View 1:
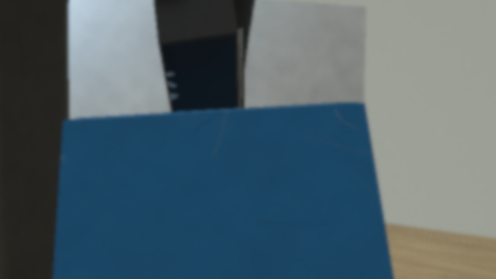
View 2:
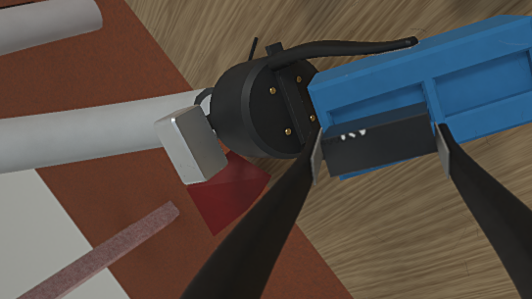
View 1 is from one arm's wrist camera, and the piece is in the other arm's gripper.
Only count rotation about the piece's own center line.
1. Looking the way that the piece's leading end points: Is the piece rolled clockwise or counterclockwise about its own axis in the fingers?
counterclockwise
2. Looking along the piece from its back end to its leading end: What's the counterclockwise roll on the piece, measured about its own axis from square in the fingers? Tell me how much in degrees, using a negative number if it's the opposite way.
12.8
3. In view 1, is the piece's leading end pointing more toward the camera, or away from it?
toward
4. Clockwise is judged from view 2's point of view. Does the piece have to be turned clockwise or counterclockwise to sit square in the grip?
clockwise
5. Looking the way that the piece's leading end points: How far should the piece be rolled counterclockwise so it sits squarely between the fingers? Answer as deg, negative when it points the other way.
-12.8
